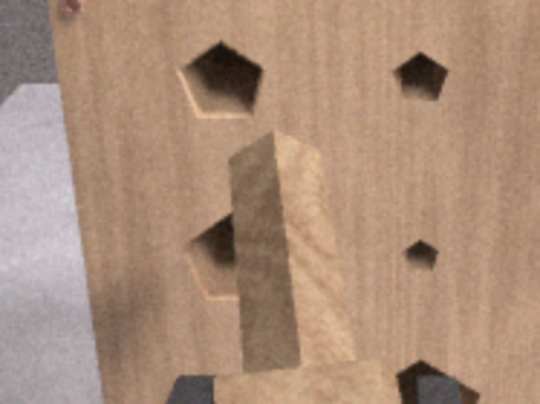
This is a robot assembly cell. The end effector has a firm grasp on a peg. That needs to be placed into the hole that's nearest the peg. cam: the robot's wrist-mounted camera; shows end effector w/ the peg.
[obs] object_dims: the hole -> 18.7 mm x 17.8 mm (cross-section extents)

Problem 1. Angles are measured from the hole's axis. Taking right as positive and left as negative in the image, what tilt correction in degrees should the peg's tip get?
12°

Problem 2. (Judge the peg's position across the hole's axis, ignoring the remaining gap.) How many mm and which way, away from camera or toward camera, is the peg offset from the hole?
5 mm toward the camera.

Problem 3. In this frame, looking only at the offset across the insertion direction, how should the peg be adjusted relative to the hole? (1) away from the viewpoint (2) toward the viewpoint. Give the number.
1

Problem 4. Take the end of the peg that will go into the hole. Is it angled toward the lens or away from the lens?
Toward the lens

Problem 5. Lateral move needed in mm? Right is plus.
-15 mm

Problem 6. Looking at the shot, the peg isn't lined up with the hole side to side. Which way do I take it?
Left
